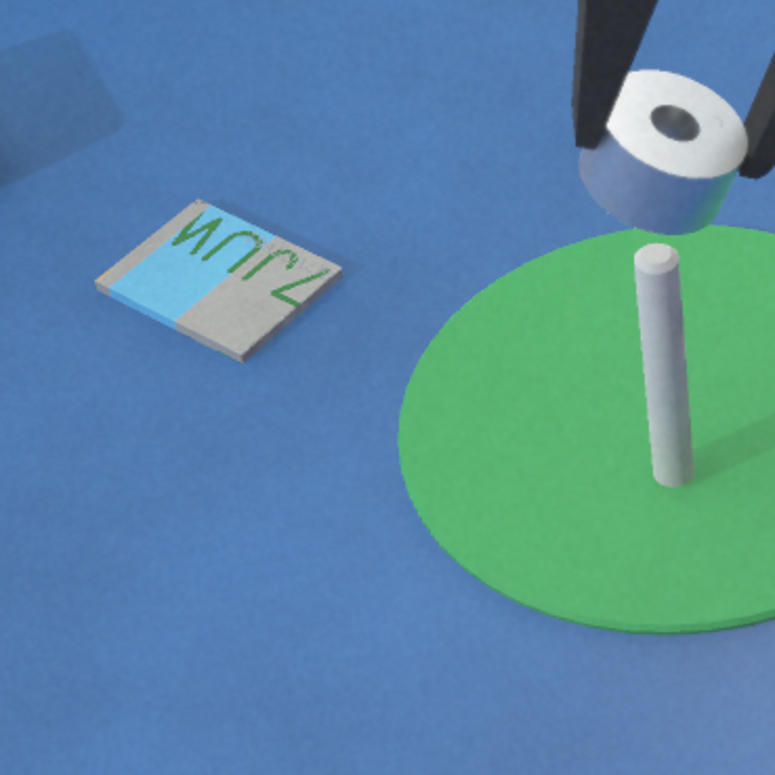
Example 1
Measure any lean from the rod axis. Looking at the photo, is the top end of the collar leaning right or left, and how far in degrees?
Right, 21°

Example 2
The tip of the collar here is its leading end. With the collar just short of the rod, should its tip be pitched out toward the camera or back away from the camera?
Out toward the camera
